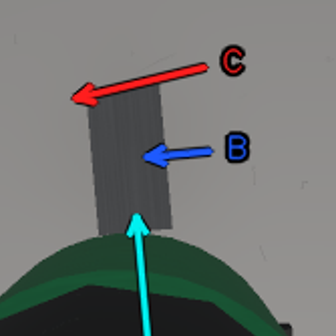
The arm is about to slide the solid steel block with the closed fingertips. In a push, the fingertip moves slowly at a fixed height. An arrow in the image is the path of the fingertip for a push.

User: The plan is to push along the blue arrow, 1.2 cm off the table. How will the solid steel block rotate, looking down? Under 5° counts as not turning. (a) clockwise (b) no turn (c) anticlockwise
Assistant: b

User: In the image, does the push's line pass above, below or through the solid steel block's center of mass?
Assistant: Through it

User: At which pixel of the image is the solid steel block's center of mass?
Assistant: (130, 159)

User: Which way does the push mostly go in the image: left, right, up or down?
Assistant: left

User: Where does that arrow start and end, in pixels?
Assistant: From (209, 151) to (147, 157)
